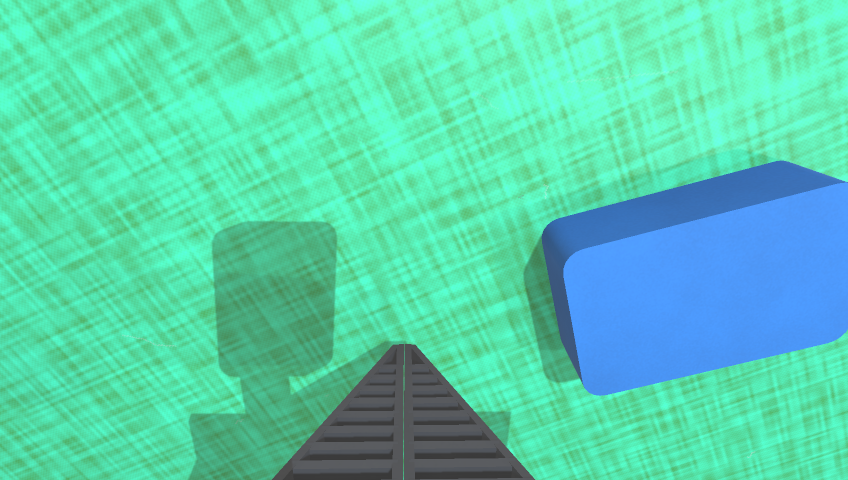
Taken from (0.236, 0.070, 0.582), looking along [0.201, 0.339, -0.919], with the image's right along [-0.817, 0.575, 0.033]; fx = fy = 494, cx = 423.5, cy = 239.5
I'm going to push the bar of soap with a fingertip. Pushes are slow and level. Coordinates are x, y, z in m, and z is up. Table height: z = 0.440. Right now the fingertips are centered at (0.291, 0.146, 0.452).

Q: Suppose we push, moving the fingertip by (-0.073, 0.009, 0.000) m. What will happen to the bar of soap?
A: It slides, and turns clockwise by about 20° (seen from above).

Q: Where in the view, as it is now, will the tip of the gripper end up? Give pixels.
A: (623, 250)

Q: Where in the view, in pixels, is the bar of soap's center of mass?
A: (690, 279)
